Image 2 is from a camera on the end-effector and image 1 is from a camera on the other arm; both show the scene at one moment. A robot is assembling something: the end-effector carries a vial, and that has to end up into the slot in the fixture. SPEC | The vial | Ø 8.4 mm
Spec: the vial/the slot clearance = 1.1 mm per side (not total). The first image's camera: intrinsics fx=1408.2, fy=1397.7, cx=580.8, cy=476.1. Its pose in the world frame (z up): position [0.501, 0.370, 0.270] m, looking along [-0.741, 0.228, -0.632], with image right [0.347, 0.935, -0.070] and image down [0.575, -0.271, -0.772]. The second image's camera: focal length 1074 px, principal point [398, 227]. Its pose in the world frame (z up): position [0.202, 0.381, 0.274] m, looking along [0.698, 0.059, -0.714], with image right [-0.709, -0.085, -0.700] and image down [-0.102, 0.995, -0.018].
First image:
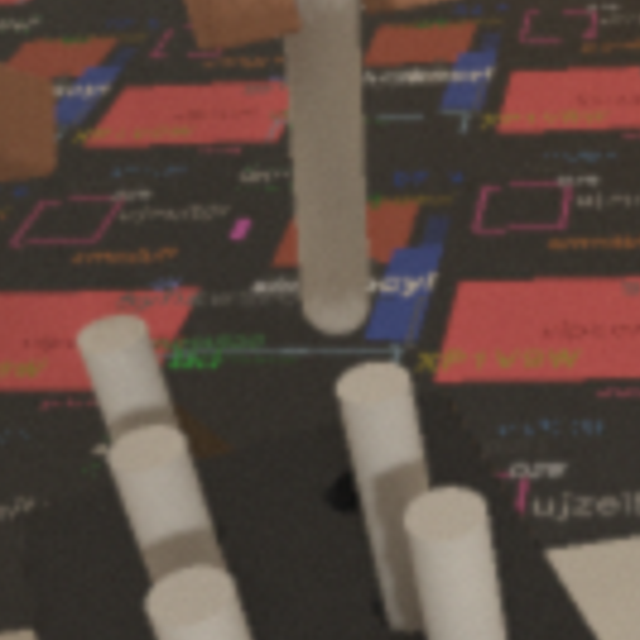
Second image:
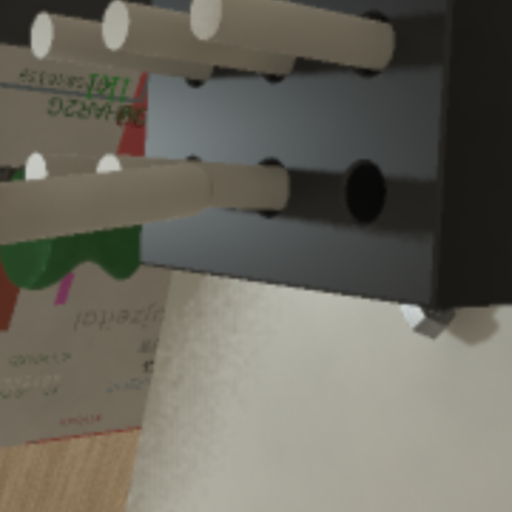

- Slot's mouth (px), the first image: [362, 486]
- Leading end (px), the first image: [337, 329]
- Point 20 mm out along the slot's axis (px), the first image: [337, 374]
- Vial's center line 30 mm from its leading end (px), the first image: [325, 105]
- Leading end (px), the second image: [207, 187]
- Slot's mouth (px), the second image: [362, 192]
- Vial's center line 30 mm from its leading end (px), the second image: [35, 209]
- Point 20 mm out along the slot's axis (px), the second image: [274, 187]
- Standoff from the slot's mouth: 29.9 mm
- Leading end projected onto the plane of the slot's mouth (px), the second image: [344, 194]
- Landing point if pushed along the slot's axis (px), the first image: [374, 503]
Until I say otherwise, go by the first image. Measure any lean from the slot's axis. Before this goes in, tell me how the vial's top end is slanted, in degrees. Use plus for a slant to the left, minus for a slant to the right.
-7.9°
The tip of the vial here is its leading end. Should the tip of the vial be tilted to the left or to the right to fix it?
The tip should be tilted to the right.
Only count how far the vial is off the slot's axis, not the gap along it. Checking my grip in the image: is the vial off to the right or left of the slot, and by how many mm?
Right, 1.3 mm
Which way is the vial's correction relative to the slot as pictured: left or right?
Left
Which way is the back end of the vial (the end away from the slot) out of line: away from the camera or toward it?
Away from the camera
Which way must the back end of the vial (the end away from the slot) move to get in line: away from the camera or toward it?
Toward it
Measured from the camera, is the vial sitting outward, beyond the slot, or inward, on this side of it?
Inward
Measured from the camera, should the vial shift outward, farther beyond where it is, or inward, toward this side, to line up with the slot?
Outward
